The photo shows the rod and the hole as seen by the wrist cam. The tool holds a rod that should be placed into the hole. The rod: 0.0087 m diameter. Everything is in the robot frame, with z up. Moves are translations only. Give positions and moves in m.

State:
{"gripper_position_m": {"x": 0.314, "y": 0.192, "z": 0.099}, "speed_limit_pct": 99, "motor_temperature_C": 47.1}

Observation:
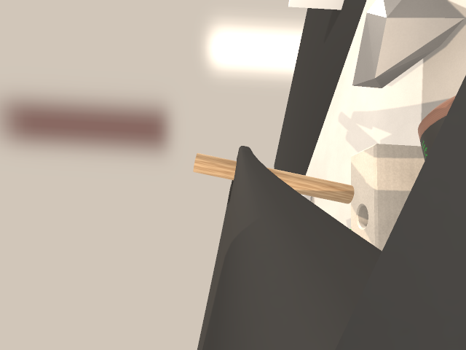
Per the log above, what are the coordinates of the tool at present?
{"x": 0.314, "y": 0.192, "z": 0.099}

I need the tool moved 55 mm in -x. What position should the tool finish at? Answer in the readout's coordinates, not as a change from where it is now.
{"x": 0.259, "y": 0.192, "z": 0.099}

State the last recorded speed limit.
99%

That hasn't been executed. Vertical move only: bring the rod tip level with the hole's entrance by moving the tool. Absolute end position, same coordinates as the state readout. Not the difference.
{"x": 0.314, "y": 0.192, "z": 0.088}
